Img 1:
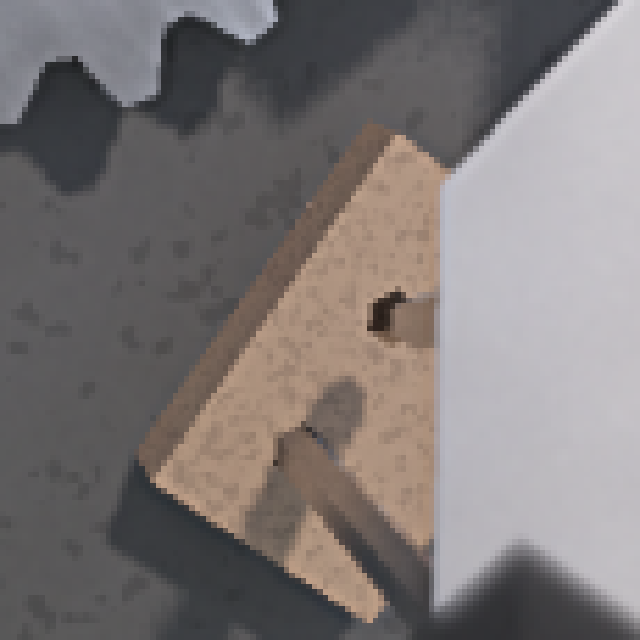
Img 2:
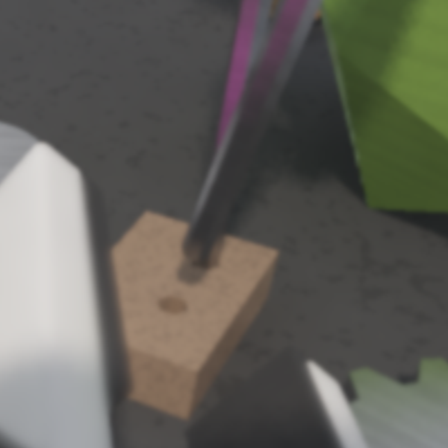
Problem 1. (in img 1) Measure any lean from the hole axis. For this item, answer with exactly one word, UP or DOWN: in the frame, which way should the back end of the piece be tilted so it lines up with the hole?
DOWN
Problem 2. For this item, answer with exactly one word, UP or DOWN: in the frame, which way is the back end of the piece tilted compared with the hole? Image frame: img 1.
UP
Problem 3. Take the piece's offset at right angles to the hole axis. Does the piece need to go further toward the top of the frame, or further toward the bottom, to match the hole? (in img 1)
Further toward the bottom
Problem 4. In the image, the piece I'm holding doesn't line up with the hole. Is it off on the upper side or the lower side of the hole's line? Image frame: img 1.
upper
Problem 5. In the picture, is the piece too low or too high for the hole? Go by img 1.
It's too high in the picture.
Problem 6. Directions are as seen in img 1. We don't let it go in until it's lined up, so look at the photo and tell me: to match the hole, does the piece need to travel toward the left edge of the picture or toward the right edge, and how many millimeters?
Toward the right edge, 1 mm
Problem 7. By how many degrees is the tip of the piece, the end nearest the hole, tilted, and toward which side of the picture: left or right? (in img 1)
4.5° to the right
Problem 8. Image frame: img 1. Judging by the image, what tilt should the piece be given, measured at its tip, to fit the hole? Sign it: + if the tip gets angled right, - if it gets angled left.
-4.5°
